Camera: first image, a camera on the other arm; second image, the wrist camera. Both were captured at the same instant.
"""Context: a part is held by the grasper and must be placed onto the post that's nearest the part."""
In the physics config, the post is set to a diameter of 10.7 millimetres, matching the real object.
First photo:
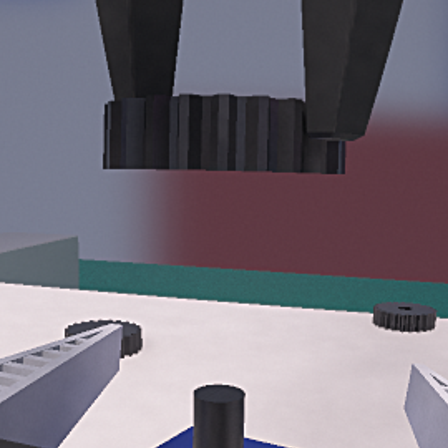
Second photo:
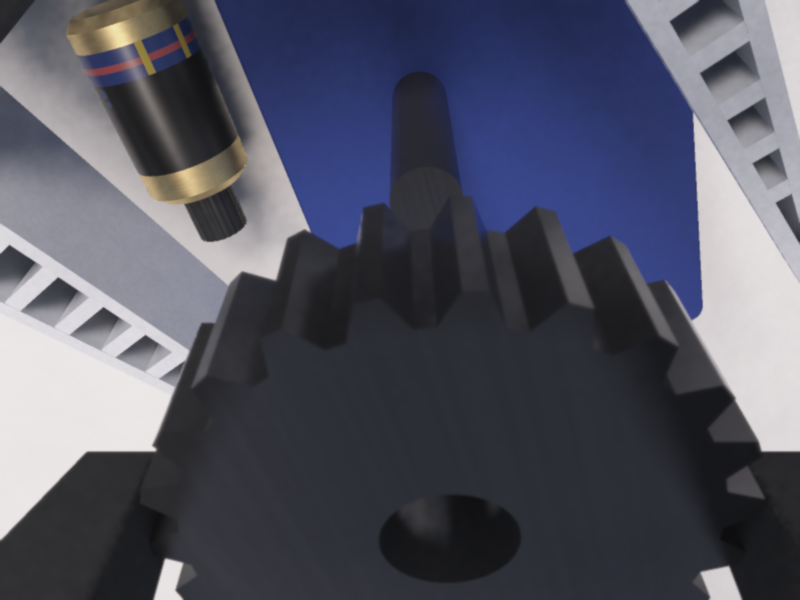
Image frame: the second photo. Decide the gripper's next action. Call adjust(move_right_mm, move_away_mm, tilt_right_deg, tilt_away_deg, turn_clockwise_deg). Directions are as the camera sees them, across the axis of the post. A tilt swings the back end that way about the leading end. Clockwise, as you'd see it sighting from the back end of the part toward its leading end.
adjust(0.0, 0.0, 0, 0, 0)
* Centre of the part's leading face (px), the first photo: (224, 170)
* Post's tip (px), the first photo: (219, 393)
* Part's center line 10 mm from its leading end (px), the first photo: (225, 118)
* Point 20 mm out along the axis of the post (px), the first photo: (221, 297)
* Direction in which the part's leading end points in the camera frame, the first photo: [-0.03, 0.99, 0.16]
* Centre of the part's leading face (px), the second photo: (441, 426)
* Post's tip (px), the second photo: (426, 201)
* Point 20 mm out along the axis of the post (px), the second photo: (431, 276)
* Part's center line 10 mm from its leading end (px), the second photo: (448, 517)
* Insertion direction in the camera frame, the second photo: [0.00, -0.57, 0.82]
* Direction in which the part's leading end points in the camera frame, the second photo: [0.00, -0.57, 0.82]
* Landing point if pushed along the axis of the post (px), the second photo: (426, 201)
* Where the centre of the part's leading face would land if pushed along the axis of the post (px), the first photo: (219, 393)

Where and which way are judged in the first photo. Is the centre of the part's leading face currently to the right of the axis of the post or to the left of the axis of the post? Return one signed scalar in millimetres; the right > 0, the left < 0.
0
